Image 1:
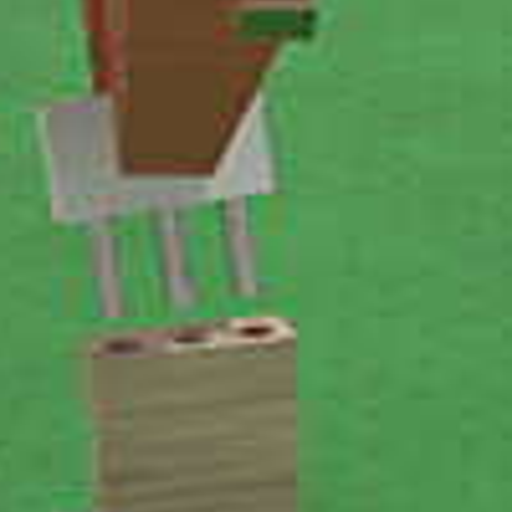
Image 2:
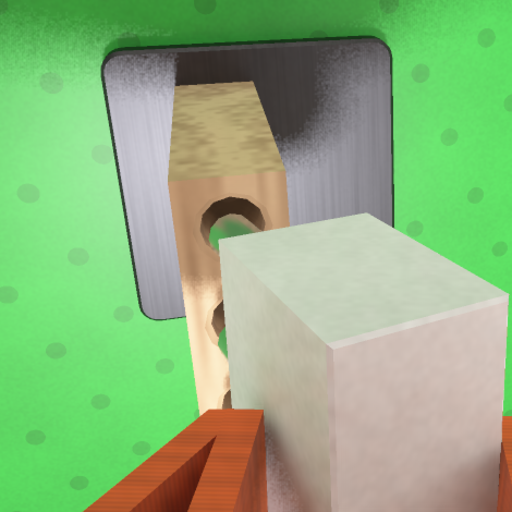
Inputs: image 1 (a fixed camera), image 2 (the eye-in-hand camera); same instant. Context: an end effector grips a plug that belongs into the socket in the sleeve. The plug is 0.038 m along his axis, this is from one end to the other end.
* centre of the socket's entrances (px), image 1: [188, 336]
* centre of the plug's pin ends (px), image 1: [180, 306]
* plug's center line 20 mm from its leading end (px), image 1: [161, 192]
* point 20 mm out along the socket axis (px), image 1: [184, 227]
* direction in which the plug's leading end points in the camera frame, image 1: [0.13, 0.95, 0.29]
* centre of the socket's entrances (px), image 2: [243, 322]
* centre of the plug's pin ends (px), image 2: [239, 338]
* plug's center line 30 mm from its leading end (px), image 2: [370, 500]
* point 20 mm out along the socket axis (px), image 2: [257, 430]
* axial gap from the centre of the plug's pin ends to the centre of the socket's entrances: 5.9 mm
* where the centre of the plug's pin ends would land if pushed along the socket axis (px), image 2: [236, 312]
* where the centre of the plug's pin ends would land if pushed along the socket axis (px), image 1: [181, 338]

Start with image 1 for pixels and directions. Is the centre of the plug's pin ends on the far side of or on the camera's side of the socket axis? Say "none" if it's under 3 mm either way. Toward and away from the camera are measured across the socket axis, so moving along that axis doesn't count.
none

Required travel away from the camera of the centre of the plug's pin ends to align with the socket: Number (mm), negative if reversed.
1.0

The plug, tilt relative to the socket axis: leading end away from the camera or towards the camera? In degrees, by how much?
towards, 14.6 degrees

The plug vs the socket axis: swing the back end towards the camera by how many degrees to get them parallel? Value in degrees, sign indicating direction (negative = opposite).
14.6

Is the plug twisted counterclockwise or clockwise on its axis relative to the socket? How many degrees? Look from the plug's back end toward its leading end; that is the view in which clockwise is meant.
clockwise, 2.3 degrees

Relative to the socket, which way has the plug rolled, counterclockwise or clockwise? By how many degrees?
clockwise, 2.3 degrees

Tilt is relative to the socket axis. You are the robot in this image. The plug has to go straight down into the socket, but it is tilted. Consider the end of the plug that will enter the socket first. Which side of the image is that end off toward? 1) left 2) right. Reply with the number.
2

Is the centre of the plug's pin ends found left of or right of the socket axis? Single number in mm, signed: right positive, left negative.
-1.3

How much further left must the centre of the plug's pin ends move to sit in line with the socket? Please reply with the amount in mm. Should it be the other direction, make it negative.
-1.3
